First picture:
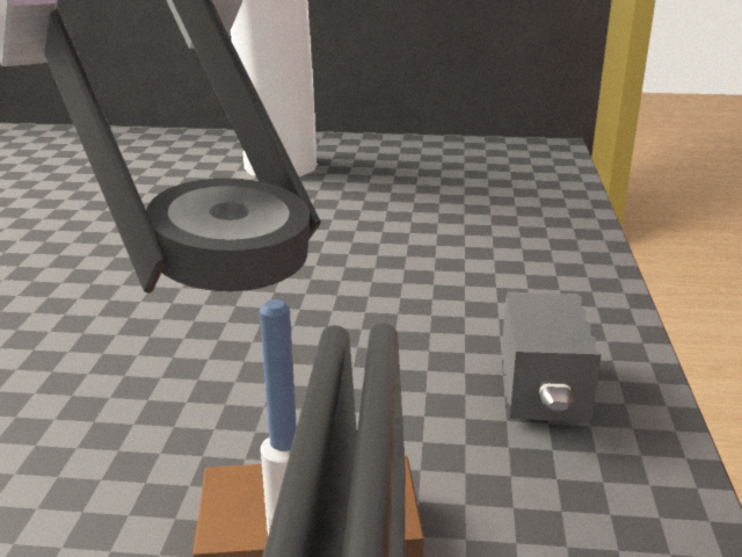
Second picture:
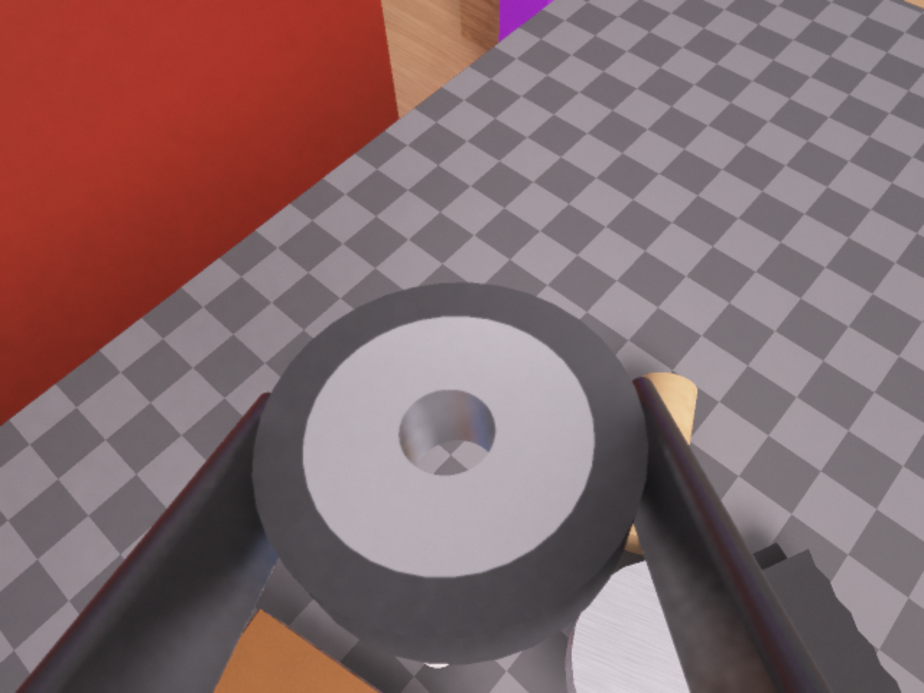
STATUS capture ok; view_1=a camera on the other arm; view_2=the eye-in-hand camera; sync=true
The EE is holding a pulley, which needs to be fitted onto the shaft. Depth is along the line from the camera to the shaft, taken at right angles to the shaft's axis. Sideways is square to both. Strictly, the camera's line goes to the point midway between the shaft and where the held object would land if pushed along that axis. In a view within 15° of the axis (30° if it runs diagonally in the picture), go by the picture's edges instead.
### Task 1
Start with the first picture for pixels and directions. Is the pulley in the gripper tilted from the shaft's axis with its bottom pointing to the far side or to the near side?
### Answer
Far side
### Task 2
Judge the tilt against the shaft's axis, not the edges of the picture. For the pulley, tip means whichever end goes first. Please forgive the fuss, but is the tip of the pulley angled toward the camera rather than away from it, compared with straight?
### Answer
No
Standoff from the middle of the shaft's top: 21.4 mm
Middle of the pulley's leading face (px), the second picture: (456, 478)
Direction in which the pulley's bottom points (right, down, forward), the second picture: [0.08, 0.58, 0.81]
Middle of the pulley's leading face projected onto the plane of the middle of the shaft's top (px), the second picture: (463, 525)
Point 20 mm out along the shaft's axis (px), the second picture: (349, 492)
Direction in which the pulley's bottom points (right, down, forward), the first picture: [-0.09, 0.86, 0.51]
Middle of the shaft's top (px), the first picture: (274, 304)
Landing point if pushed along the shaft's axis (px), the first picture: (235, 319)
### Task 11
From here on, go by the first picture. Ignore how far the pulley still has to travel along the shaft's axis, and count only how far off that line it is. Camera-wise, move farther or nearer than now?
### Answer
Farther
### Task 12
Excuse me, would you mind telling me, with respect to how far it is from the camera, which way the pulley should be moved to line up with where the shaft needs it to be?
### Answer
Farther from the camera
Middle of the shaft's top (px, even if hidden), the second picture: (373, 533)
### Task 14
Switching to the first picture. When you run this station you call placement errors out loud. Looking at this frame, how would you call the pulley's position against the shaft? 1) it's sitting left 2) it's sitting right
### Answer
1
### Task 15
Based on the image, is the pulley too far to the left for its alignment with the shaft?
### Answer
Yes
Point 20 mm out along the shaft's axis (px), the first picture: (270, 242)
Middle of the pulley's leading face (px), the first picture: (229, 251)
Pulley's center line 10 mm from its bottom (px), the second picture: (449, 441)
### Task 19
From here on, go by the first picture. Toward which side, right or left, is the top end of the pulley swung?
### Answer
right
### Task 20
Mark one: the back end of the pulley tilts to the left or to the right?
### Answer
right
